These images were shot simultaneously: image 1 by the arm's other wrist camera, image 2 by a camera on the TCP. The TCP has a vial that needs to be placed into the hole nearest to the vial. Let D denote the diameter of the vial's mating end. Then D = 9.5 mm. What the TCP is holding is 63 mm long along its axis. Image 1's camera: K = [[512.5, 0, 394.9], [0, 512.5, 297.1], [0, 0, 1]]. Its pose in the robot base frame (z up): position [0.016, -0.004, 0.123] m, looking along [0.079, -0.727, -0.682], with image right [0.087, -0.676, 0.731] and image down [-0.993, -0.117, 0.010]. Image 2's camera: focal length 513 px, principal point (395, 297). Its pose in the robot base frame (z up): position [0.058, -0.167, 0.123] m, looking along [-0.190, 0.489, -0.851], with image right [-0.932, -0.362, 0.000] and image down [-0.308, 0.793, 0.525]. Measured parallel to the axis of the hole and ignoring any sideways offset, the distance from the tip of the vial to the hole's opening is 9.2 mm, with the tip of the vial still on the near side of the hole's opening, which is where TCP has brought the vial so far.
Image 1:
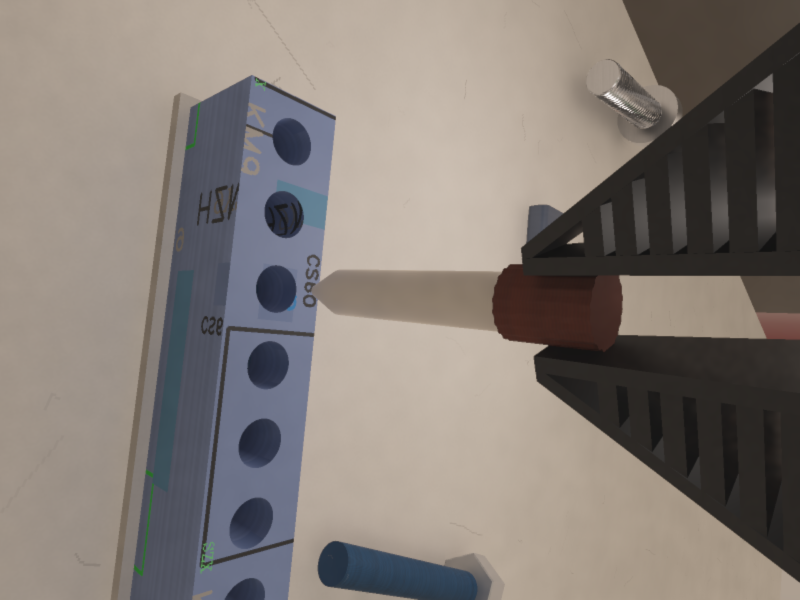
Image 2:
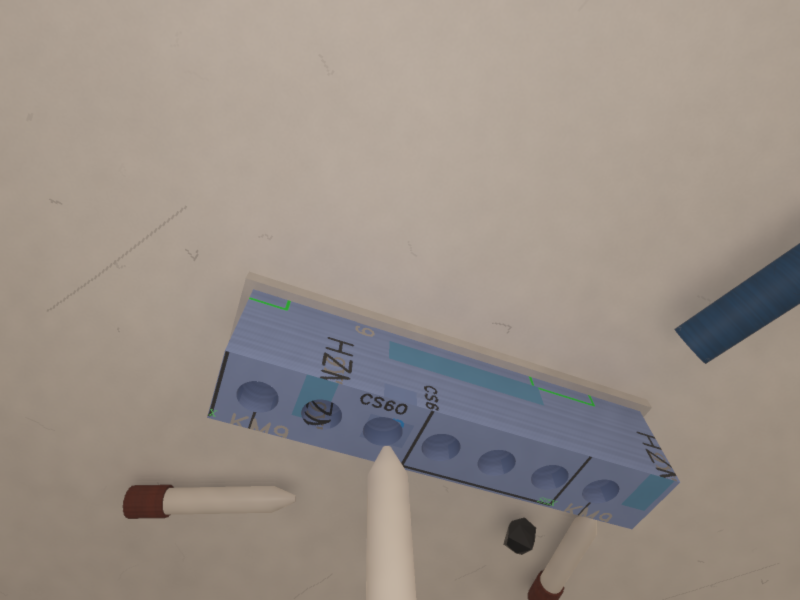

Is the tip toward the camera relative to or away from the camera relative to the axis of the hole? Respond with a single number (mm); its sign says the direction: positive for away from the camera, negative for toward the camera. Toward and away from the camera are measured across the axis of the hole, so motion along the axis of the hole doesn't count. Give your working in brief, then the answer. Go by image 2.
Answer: Image 2: tip at (386, 449), hole at (382, 431)
Image 1: tip at (315, 290), hole at (276, 289)
Let g be the gap along the axis, d the offset away from image 2's camera, and s the offset to the right in image 2
s ≈ 1.2 mm
In image 2 it looks 4.2 mm out along the axis: 0.72 g + 0.69 d = 4.2
In image 1 it looks 8.3 mm out along the axis: 0.56 g - 0.81 d + 0.17 s = 8.3
Solving: g = 9.3 mm, d = -3.6 mm
Final answer: -3.6
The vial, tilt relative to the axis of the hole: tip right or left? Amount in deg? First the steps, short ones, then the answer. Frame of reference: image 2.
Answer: Tip at (386, 449)
30 mm back along its center line: (390, 565)
If it were straight, that would be at (384, 565)
The difference has a component of 5.5 px right
At about 5.0 px/mm, that's 5.5 / 5.0 = 1.1 mm
Its rear end leans asin(1.1 / 30) = 2° that way, so its tip points left
Final answer: left, 2°
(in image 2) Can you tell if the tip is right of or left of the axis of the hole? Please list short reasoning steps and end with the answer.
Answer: Tip at (386, 449), hole at (382, 431)
Gap along the axis ≈ 9.2 mm
Pushed straight in, it lands at (387, 422)
Its miss has a component of 4.4 px right
Scale that way ≈ 3.74 px/mm
Offset = 4.4 / 3.74 = 1.2 mm
Final answer: right
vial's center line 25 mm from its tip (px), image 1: (400, 295)
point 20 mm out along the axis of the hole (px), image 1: (334, 288)
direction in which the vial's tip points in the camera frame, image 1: [-0.73, -0.05, 0.68]
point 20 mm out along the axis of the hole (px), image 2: (380, 495)
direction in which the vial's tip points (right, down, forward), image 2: [-0.04, -0.53, 0.85]
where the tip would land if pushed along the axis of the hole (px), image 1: (290, 290)
